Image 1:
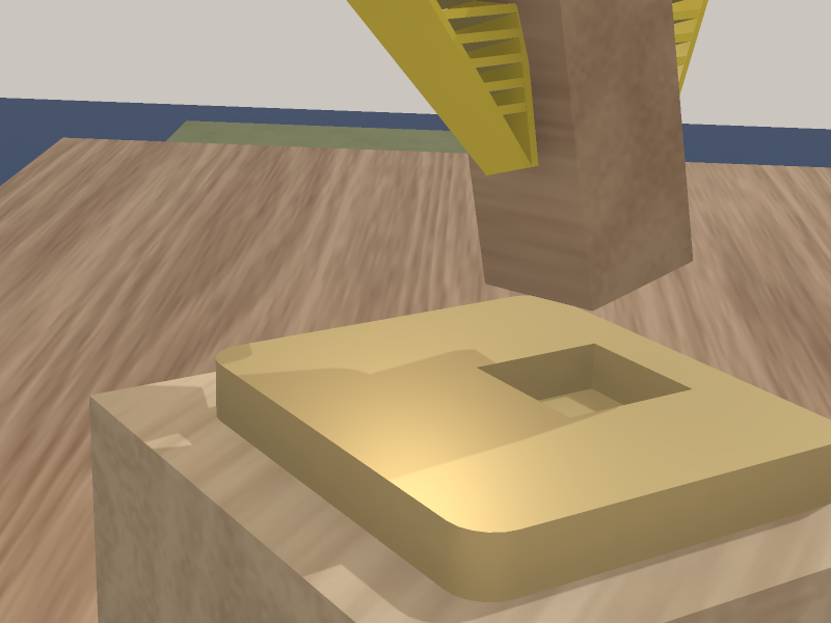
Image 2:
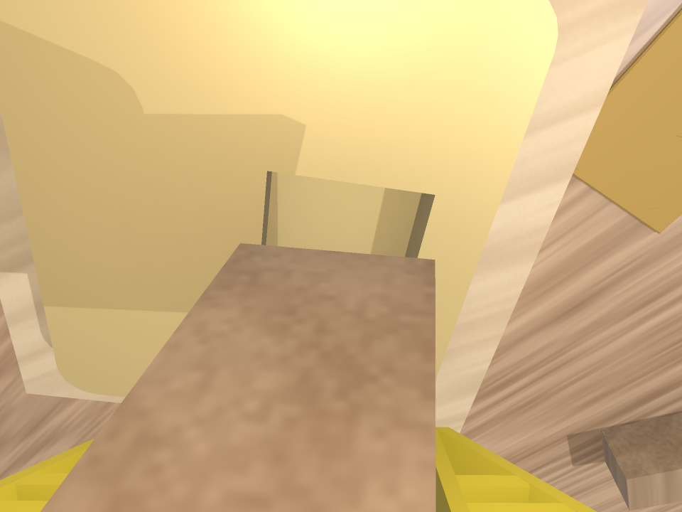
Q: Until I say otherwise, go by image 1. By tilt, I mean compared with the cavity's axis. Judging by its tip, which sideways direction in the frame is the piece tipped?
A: Right
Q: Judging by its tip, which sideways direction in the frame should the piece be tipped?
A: Left
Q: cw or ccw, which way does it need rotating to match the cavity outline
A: cw
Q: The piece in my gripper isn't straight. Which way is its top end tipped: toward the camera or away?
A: Toward the camera.
